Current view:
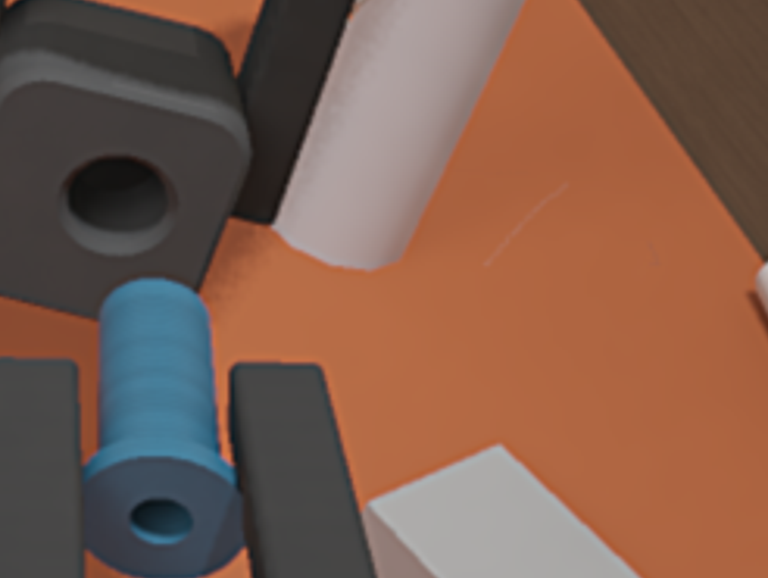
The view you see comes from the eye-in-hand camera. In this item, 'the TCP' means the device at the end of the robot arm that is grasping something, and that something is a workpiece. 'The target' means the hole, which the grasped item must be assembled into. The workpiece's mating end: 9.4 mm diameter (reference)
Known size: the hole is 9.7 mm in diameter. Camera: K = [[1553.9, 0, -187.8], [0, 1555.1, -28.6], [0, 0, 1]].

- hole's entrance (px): (117, 205)
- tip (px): (154, 323)
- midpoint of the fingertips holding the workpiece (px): (152, 395)
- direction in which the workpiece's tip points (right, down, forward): [0.17, -0.46, 0.87]
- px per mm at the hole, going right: 10.5
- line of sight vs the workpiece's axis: 39.6°
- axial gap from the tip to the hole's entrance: 18.5 mm
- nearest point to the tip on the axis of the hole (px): (124, 324)
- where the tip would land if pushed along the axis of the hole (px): (143, 204)
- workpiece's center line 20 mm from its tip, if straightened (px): (169, 490)
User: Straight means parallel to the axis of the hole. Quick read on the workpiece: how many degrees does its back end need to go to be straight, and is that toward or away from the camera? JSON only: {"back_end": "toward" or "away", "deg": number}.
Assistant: {"back_end": "toward", "deg": 2.3}
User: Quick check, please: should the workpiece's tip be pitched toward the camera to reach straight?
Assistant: No
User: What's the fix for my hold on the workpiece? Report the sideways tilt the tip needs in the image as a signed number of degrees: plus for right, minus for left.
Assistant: -2.0°
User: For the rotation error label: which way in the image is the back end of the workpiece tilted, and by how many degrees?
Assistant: Left, 2.0°
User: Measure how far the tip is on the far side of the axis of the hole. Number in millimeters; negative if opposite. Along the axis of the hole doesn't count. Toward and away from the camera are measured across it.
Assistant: 0.0
